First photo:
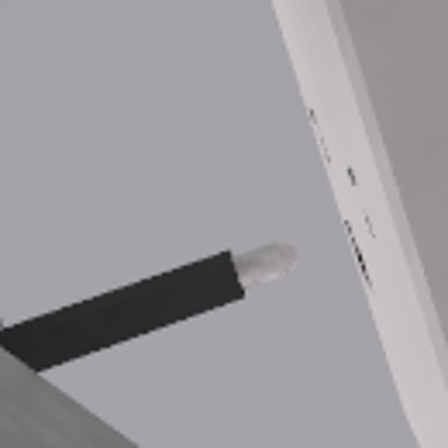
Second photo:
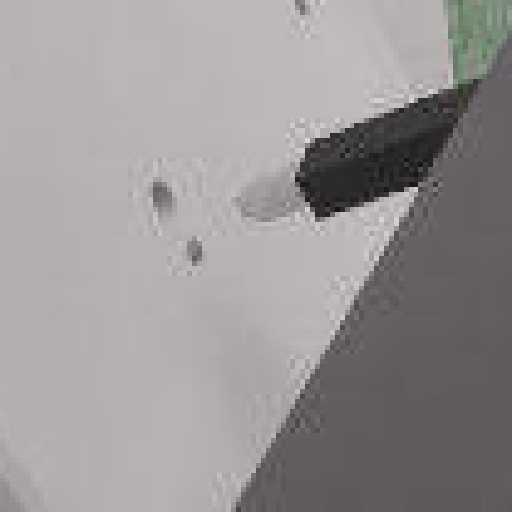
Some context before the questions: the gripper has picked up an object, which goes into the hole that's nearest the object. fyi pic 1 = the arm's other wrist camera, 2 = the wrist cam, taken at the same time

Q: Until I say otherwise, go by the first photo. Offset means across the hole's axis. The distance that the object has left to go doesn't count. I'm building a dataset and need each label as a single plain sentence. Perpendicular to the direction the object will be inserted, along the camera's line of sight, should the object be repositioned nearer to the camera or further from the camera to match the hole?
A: It should be repositioned further from the camera.
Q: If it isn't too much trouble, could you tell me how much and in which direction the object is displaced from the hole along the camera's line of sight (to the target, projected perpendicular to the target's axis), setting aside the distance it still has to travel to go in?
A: 4.8 mm toward the camera
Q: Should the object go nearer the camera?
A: No
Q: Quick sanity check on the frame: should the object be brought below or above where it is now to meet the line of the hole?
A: Above
